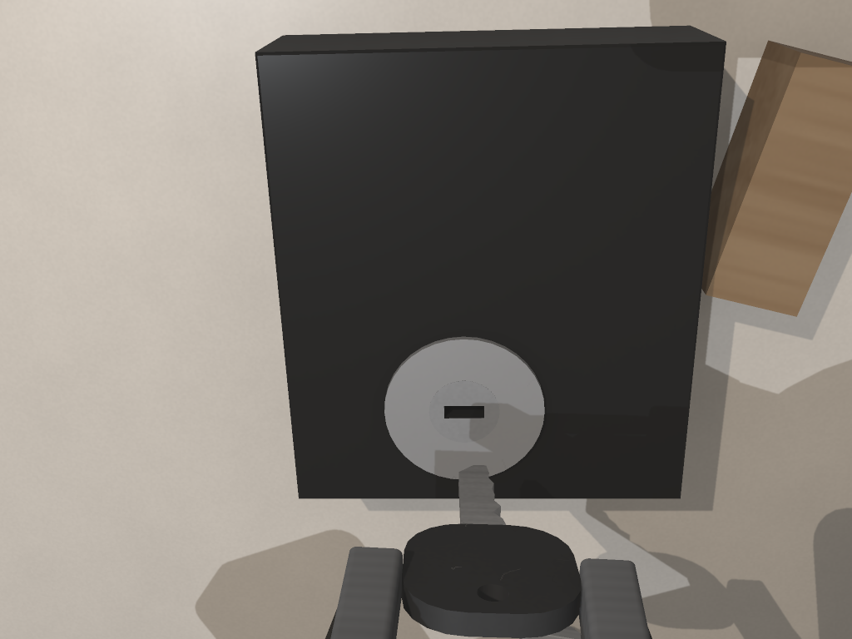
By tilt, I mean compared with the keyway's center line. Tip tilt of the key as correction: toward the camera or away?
As correction, the tip should be tilted 9.3° toward the camera.
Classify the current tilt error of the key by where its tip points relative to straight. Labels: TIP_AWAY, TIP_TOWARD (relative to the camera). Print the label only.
TIP_AWAY
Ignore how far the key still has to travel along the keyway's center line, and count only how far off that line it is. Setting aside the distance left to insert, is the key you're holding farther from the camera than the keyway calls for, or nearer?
Farther
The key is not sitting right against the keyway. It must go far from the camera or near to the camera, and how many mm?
Near to the camera, by 1.0 mm.
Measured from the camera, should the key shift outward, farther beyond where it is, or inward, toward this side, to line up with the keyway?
Inward
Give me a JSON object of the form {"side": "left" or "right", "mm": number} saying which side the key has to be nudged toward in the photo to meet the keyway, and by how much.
{"side": "left", "mm": 2.5}
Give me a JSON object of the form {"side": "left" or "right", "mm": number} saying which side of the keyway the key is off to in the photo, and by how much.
{"side": "right", "mm": 2.5}
